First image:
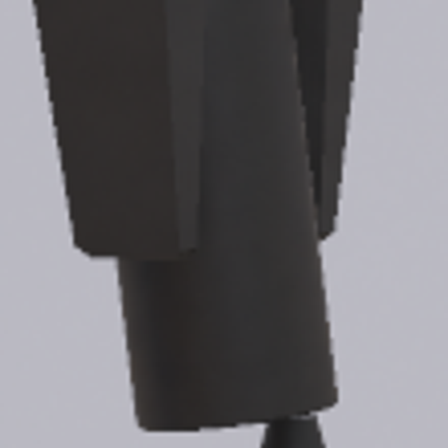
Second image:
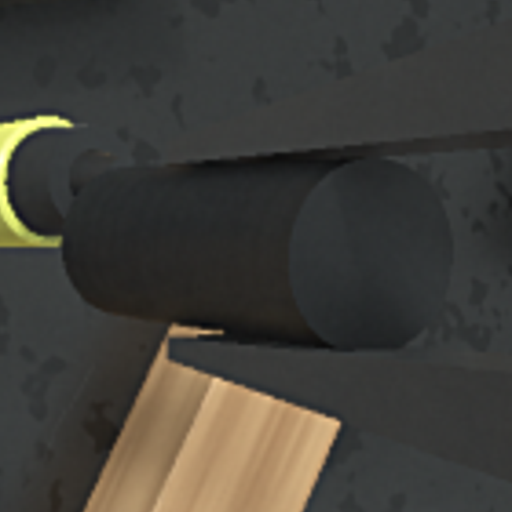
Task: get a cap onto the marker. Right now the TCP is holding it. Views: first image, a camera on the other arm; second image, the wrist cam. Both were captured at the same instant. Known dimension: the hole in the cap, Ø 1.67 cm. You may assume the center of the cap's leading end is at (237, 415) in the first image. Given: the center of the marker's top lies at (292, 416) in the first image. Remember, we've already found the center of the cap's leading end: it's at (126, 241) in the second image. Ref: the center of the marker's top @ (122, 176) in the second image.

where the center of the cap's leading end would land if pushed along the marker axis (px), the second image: (120, 241)

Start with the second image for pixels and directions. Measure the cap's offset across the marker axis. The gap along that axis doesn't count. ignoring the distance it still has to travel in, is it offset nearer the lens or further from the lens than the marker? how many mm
nearer the lens, 0.7 mm

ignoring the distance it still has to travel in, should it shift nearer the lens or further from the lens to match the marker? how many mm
further from the lens, 0.7 mm
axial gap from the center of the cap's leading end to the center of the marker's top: 1.1 mm
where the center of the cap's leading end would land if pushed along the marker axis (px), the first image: (238, 427)
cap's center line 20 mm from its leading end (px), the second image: (234, 248)
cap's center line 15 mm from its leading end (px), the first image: (217, 255)
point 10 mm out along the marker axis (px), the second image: (179, 171)

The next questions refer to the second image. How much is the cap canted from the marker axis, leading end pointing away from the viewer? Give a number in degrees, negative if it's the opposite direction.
+6

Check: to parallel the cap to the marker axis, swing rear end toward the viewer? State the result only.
no
